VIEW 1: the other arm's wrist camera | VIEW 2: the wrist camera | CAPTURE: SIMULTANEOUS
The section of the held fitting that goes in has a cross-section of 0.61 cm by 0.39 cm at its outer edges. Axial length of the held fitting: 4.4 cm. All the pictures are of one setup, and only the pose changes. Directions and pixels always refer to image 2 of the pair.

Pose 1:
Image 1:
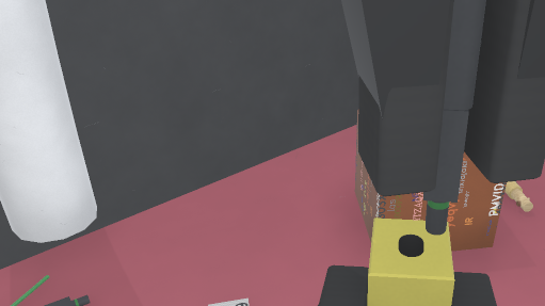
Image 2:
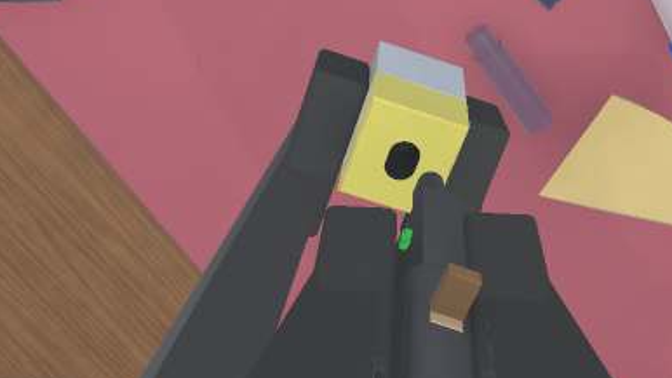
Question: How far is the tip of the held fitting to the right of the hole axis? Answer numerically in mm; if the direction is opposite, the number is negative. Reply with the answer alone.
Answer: 4.1
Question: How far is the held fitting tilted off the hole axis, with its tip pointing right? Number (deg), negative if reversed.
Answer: 0.0
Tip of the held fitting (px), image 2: (428, 187)
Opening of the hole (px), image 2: (402, 161)

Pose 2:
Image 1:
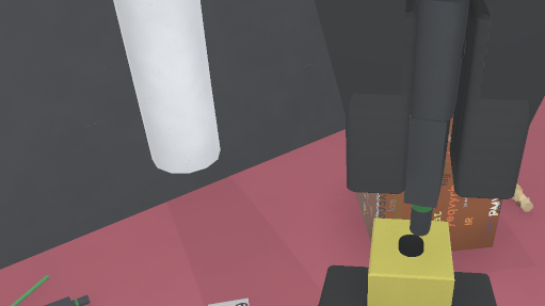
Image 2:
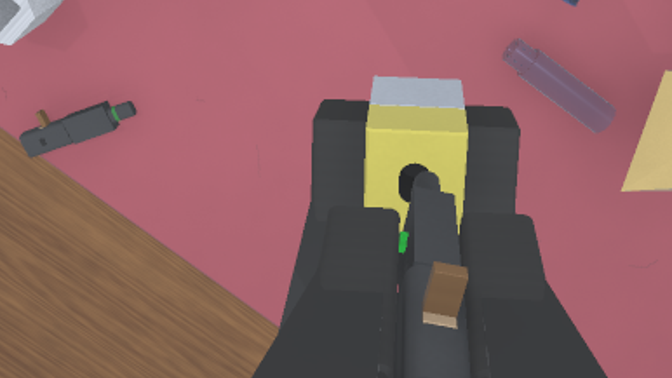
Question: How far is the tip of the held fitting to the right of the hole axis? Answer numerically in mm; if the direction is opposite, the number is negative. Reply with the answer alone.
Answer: 1.7
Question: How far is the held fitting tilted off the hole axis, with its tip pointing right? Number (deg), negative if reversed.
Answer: -0.5
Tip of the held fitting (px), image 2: (425, 187)
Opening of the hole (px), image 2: (414, 183)

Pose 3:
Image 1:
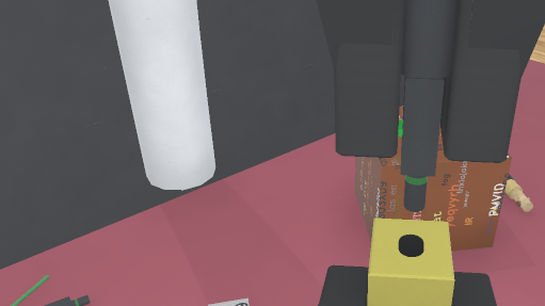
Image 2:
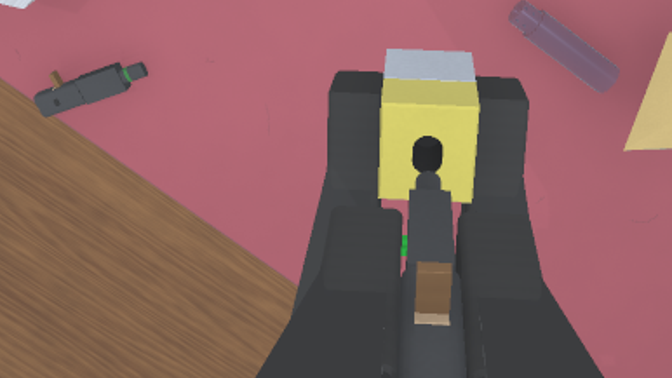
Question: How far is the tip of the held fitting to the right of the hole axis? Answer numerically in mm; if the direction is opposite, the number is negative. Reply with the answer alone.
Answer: 0.0
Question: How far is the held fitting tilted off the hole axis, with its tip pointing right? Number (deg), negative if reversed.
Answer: 0.0
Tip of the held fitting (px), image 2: (427, 187)
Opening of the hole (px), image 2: (427, 155)

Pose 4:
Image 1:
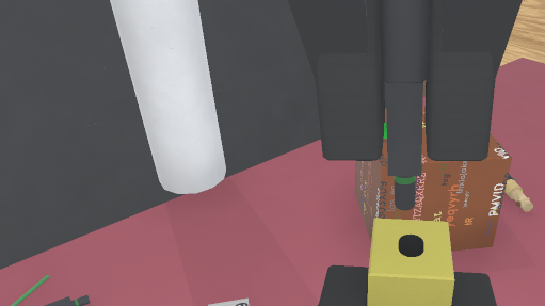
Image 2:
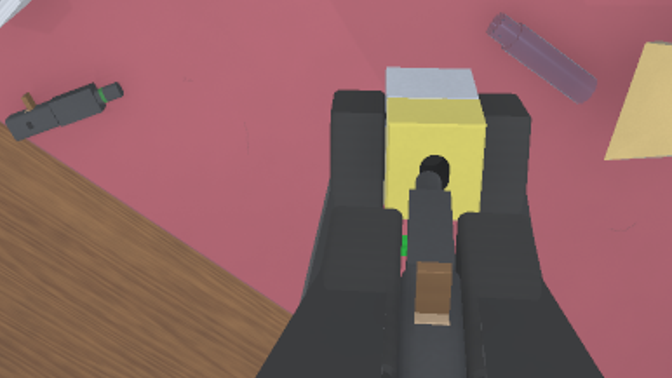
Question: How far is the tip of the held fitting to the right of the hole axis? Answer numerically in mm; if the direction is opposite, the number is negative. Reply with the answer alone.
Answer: -1.3
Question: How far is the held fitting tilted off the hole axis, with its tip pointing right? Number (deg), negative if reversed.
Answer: 3.1
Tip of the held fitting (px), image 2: (427, 187)
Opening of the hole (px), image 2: (434, 174)

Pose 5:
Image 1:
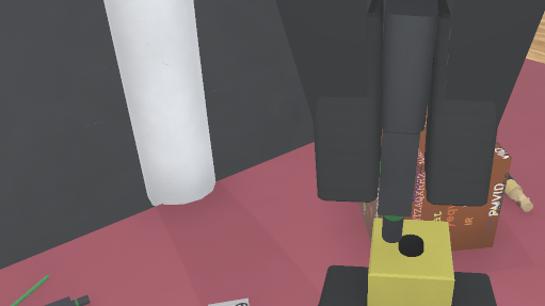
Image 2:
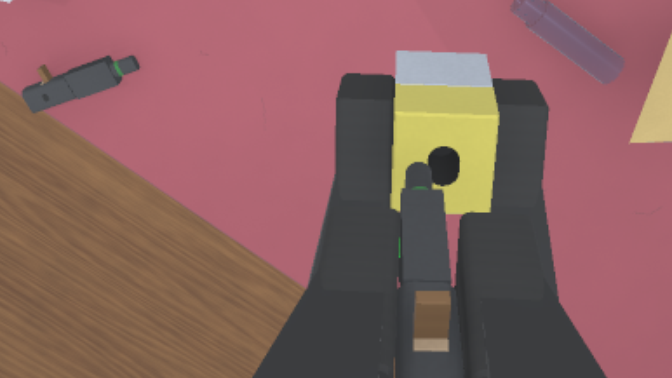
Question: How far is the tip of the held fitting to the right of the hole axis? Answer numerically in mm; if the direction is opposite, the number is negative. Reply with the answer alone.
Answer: -3.9
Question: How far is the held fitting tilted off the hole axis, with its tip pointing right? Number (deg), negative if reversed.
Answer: -1.1
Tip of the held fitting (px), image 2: (418, 177)
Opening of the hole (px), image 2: (443, 166)

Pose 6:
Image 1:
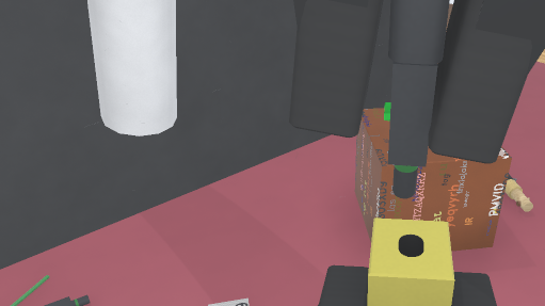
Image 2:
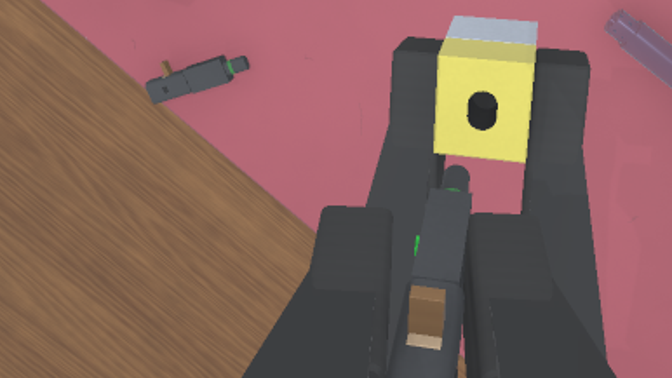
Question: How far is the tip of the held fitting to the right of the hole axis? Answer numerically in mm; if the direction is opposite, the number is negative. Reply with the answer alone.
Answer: -1.5
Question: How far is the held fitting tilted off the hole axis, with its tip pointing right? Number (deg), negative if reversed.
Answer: -2.1
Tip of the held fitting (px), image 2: (456, 180)
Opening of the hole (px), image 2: (482, 110)
